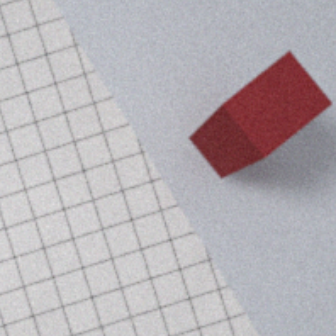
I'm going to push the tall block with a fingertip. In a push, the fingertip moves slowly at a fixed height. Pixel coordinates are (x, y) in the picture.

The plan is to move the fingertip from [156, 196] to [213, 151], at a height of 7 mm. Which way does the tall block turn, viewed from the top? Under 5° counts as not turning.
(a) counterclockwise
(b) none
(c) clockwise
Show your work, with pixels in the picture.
In the picture, it goes mostly right.
The center of mass is at [250, 123]. Projected to the push's height, it's at [234, 134].
The push's line passes through the center of mass.
Pushing right, through the center of mass, slides it with almost no turn.
Answer: b
